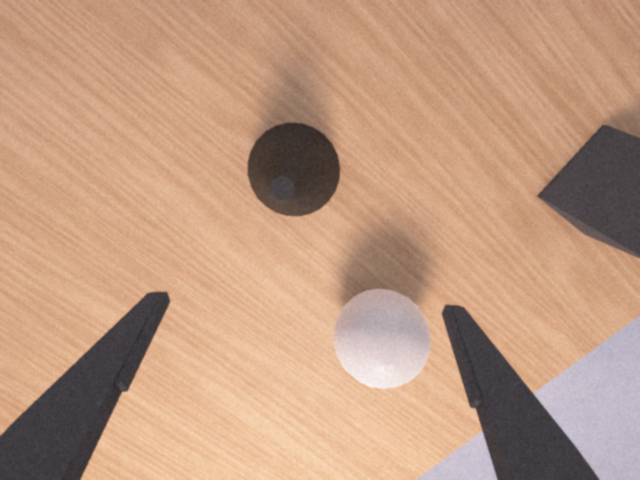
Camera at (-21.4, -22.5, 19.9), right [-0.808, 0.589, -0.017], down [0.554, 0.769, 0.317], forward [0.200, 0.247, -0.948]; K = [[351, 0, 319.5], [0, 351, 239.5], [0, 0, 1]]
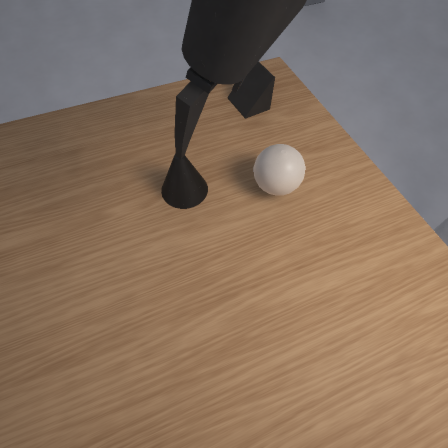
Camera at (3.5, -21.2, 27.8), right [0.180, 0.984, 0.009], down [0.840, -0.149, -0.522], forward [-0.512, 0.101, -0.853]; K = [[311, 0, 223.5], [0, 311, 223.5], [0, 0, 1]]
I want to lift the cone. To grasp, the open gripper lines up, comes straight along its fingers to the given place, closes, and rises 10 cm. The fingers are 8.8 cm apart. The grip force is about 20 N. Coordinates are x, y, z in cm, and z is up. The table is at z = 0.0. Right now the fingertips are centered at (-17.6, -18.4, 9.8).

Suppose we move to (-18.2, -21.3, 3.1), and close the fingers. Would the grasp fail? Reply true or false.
false

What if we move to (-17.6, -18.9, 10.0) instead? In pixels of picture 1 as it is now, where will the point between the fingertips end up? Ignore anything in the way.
(296, 293)

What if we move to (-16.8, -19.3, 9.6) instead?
(269, 293)
